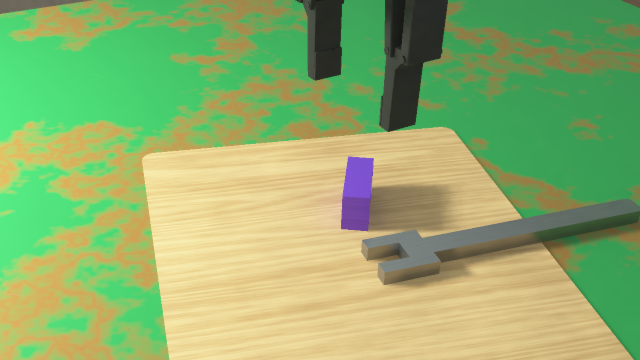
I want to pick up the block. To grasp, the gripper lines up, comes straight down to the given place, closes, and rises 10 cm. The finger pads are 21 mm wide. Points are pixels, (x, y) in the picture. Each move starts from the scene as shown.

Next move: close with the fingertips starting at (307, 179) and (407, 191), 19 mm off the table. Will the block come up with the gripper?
Yes

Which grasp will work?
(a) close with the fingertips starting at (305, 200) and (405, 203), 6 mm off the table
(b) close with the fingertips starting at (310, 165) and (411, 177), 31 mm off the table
(a)

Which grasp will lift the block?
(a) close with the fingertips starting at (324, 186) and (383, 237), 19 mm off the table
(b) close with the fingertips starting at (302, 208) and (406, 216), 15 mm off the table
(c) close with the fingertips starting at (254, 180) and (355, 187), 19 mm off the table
(b)

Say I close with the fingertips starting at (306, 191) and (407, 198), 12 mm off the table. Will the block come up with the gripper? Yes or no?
Yes

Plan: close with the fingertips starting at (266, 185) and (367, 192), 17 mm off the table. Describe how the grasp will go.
A finger hits the block on the way in.

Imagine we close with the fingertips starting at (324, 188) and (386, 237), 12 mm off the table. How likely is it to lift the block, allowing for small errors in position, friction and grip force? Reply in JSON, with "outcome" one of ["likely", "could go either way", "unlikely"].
{"outcome": "could go either way"}
